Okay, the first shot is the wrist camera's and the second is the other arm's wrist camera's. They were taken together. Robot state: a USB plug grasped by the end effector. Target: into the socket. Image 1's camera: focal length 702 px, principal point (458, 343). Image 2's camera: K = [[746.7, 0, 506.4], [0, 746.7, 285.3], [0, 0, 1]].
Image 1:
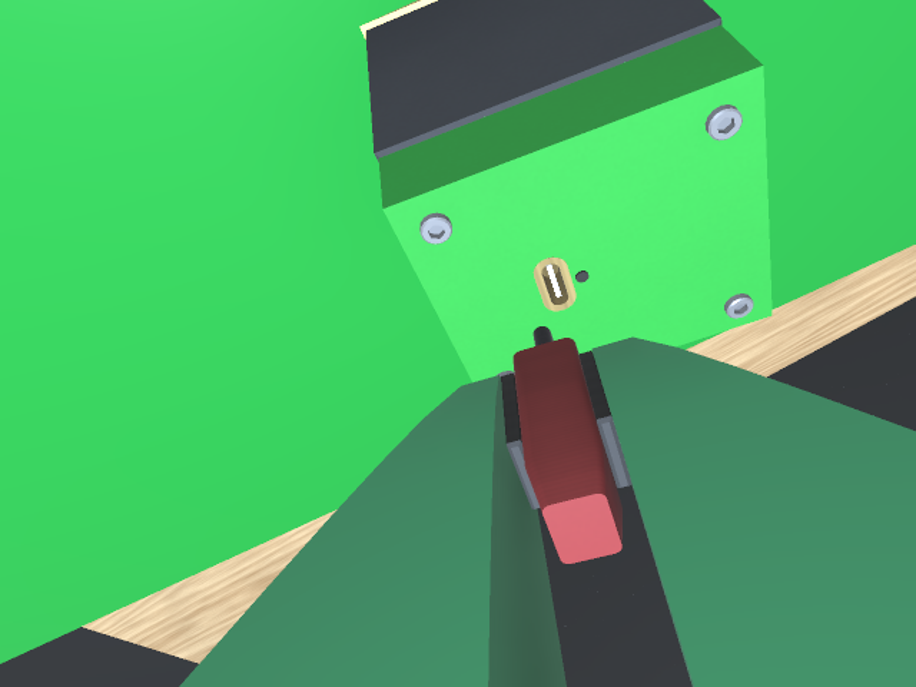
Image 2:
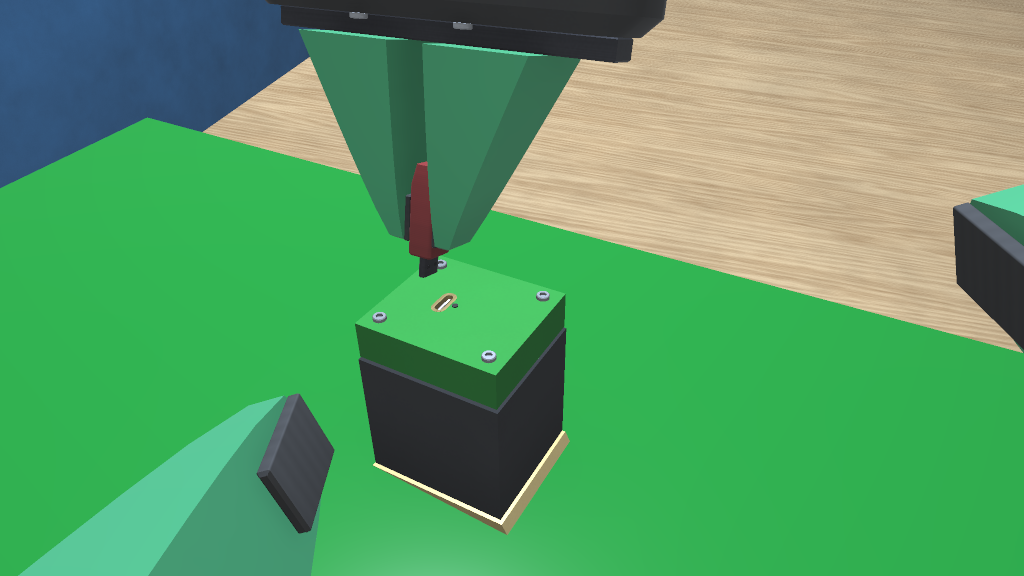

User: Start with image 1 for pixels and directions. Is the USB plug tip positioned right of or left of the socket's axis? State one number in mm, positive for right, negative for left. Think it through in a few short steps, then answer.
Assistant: Tip at (547, 349), socket at (555, 284)
Gap along the axis ≈ 10.6 mm
Pushed straight in, it lands at (532, 301)
Its miss has a component of 26.3 px left
Scale that way ≈ 6.6 px/mm
Offset = 26.3 / 6.6 = 4.0 mm
Answer: -4.0
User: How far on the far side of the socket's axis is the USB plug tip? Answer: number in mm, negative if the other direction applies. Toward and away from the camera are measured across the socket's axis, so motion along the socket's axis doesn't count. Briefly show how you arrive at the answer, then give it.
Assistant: Image 1: tip at (547, 349), socket at (555, 284)
Image 2: tip at (428, 274), socket at (444, 302)
Let g be the gap along the axis, d the offset away from image 1's camera, and s the offset to the right in image 1
s ≈ -4.0 mm
In image 1 it looks 8.4 mm out along the axis: 0.67 g + 0.74 d + 0.02 s = 8.4
In image 2 it looks 9.2 mm out along the axis: 0.81 g - 0.47 d - 0.35 s = 9.2
Solving: g = 10.7 mm, d = 1.8 mm
Answer: 1.8
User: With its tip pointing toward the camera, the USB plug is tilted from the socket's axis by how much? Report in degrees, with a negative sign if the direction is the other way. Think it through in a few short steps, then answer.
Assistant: If it were straight, the USB plug would be seen about 47° from end-on
It's seen about 32° from end-on
Its rear end leans 47 - 32 = 15° toward the camera, so its tip points away from the camera
Answer: -15
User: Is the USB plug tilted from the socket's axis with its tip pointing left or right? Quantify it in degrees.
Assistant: right, 3°
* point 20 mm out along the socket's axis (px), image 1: (588, 381)
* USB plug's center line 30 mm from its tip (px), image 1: (576, 494)
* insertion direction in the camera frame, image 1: [-0.12, -0.69, 0.71]
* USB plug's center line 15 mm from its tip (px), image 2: (430, 228)
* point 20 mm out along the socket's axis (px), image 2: (439, 249)
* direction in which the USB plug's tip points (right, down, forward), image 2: [-0.08, 0.93, 0.35]
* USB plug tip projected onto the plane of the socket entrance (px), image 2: (430, 301)
